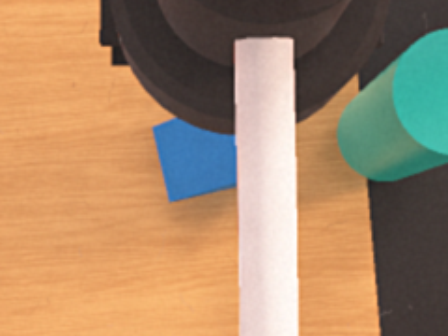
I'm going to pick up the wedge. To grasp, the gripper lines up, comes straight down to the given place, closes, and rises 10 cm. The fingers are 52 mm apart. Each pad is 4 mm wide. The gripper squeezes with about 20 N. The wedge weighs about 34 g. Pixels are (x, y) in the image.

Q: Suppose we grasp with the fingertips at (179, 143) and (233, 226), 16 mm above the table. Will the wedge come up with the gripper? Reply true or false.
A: false
